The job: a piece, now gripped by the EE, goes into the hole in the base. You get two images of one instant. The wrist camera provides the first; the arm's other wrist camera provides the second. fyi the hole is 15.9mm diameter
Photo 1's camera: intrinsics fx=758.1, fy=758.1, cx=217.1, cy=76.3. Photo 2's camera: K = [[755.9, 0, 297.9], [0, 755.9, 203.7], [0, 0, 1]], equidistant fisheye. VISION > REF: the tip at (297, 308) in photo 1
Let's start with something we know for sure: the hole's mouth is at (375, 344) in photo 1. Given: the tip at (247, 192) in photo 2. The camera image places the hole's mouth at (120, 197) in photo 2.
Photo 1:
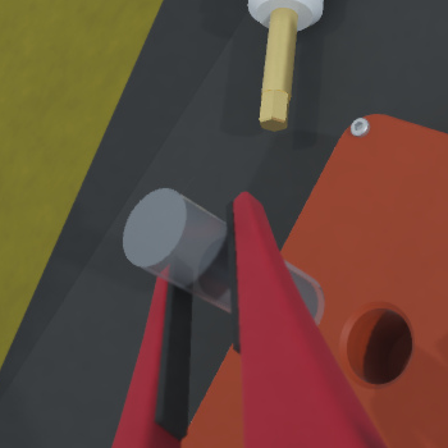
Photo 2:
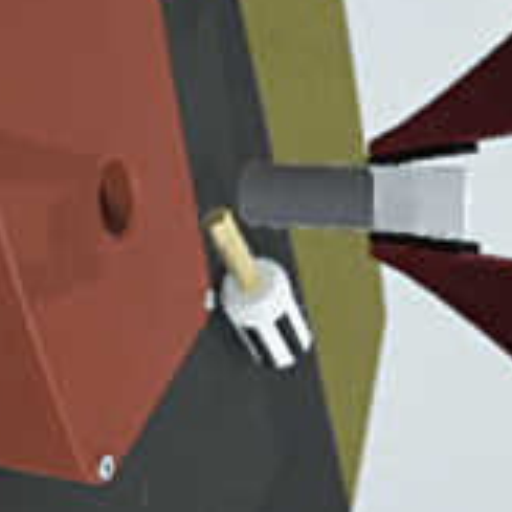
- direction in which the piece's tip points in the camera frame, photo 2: [-0.96, -0.04, 0.28]

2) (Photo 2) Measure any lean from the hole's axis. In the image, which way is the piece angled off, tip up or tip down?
Tip up

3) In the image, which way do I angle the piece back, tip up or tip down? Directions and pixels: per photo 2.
Tip down
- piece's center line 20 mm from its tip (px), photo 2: (347, 196)
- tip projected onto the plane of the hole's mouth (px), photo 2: (121, 194)
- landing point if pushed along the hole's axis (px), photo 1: (372, 345)
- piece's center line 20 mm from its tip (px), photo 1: (237, 274)

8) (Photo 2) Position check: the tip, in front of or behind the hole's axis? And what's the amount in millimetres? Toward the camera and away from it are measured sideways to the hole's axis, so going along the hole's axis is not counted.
0.2 mm behind
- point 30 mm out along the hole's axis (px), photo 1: (294, 304)

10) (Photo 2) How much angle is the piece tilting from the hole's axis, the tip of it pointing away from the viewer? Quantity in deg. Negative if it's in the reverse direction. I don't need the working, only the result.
1

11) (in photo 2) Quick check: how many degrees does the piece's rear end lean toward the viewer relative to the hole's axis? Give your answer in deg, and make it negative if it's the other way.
1
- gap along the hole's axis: 27.8 mm

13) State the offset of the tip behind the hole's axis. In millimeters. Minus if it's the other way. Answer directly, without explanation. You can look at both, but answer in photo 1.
0.5
